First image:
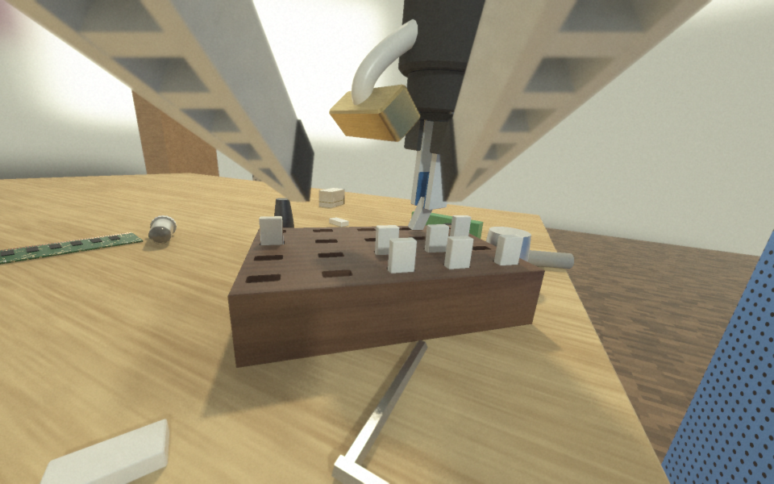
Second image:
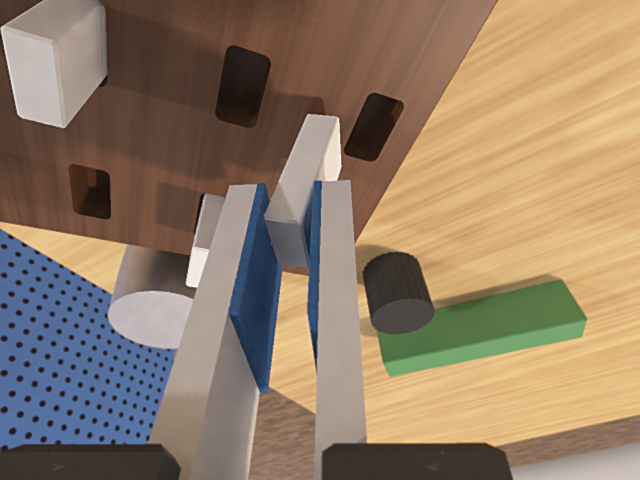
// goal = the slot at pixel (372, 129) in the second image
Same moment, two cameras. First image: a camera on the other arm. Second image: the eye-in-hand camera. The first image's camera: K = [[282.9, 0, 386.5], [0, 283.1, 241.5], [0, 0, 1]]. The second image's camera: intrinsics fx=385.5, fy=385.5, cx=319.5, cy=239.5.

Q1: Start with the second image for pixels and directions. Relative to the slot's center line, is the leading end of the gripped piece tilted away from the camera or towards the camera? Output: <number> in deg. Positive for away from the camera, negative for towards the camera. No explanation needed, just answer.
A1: -5
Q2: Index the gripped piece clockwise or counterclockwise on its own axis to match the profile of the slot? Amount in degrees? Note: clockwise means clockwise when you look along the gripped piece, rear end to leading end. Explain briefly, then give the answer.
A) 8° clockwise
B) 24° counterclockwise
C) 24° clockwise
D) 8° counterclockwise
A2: Across its leading end, its midline runs from x=312, y=140 to x=338, y=142
Matched to the slot, that would run from x=312, y=135 to x=337, y=146
So it's rolled about 24° counterclockwise
Answer: C
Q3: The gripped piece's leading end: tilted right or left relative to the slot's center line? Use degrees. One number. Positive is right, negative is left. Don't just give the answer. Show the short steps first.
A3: Leading end at x=325, y=141
20 mm back along its center line: x=301, y=206
If it were straight, that would be at x=333, y=196
The difference has a component of 33.9 px left
At about 5.08 px/mm, that's 33.9 / 5.08 = 6.7 mm
Its rear end leans asin(6.7 / 20) = 20° that way, so its leading end points right
Answer: 20
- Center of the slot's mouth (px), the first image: x=406, y=228
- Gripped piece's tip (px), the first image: x=415, y=228
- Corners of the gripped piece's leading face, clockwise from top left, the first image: x=407, y=226, x=417, y=226, x=422, y=230, x=412, y=230
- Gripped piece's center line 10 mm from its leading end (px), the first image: x=419, y=218
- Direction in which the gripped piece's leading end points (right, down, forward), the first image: [-0.36, 0.83, 0.42]
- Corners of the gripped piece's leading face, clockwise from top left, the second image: x=309, y=114, x=337, y=116, x=339, y=165, x=314, y=162
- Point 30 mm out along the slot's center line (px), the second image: x=399, y=214
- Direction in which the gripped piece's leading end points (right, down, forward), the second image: [0.24, -0.79, 0.56]
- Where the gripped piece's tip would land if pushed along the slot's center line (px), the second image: x=324, y=134
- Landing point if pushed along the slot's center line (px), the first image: x=414, y=231
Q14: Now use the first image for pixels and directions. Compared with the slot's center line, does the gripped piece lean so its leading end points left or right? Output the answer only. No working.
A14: Left
